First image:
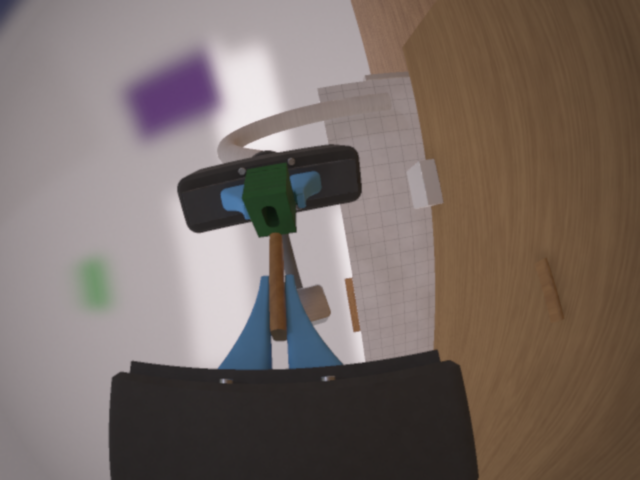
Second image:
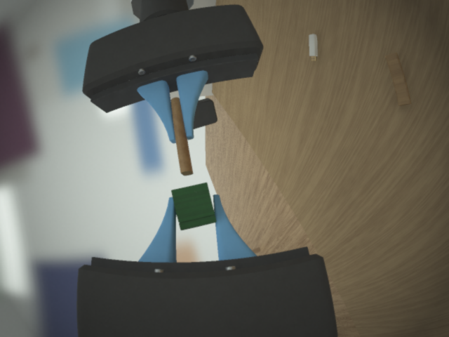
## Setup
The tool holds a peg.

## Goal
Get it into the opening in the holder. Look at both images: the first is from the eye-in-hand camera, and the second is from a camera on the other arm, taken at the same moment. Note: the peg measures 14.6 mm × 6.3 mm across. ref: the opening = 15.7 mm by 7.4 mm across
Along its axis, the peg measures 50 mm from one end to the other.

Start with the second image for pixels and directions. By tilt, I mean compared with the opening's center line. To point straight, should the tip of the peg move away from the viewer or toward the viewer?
away

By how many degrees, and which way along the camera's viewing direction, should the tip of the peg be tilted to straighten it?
2° away from the camera

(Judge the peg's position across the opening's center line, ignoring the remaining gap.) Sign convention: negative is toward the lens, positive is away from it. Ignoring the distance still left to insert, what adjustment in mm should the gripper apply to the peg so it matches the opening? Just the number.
10.6

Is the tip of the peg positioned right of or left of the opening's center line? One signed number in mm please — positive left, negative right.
-0.5

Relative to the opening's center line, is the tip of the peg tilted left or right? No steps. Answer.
Left

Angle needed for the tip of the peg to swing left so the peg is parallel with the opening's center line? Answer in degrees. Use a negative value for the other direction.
-2

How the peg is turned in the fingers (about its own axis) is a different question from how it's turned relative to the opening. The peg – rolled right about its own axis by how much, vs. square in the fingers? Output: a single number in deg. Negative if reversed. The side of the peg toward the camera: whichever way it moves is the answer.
0
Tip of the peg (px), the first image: (276, 242)
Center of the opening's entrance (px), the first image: (270, 217)
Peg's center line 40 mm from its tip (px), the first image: (278, 314)
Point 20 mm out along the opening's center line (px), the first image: (269, 249)
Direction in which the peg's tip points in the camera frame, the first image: [-0.12, -0.75, 0.65]
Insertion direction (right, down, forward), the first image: [-0.09, -0.78, 0.62]
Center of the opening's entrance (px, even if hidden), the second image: (189, 187)
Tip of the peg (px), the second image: (187, 173)
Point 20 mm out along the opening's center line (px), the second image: (183, 158)
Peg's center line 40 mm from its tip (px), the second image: (178, 114)
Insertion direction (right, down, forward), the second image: [0.24, 0.96, -0.13]
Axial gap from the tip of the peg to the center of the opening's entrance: 7.9 mm
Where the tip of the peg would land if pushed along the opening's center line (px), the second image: (190, 186)
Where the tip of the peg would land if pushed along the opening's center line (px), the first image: (276, 230)
